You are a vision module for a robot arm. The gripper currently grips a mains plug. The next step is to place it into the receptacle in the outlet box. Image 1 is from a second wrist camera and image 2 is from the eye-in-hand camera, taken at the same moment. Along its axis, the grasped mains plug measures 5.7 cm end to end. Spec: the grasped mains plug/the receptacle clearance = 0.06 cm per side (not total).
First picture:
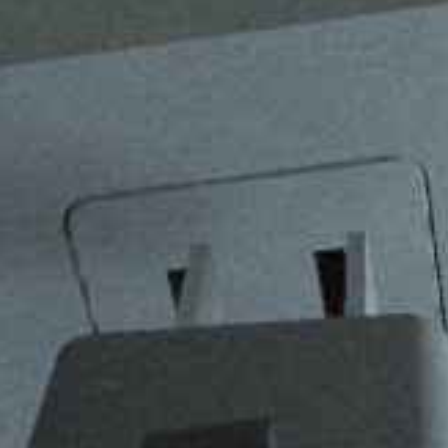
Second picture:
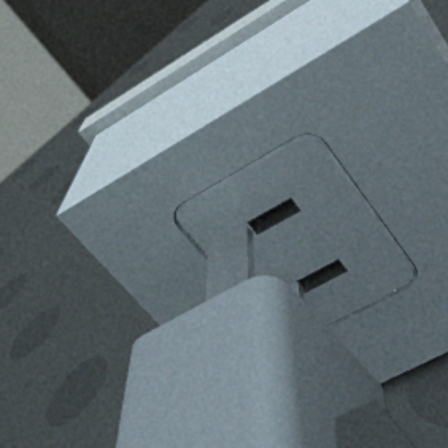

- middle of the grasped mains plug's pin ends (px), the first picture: [284, 265]
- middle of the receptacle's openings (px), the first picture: [261, 293]
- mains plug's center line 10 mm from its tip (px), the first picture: [275, 358]
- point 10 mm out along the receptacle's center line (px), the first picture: [262, 383]
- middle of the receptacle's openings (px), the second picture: [298, 247]
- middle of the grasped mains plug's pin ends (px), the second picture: [257, 265]
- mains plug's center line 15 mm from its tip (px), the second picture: [261, 356]
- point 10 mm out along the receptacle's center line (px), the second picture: [301, 296]
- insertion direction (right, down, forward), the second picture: [0.00, -0.38, 0.92]
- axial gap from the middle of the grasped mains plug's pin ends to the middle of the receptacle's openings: 3.2 mm
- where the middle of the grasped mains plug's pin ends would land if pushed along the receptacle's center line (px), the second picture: [257, 250]
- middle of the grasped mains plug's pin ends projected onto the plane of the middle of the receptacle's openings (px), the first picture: [283, 240]

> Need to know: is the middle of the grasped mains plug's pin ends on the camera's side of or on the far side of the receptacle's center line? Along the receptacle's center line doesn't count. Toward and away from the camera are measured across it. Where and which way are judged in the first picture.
camera's side

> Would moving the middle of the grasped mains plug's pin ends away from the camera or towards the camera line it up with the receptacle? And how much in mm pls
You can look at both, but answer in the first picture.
5.6 mm away

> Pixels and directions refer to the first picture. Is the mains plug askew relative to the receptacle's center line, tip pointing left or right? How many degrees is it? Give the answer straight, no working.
5° right

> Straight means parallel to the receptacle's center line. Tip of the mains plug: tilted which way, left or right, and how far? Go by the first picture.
5° to the right

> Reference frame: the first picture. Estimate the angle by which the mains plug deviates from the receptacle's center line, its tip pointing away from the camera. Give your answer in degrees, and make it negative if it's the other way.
0

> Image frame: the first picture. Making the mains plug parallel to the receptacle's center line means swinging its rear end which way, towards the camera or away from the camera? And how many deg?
0°

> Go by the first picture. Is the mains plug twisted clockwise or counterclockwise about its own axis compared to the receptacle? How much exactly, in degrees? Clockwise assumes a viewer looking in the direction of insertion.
0°
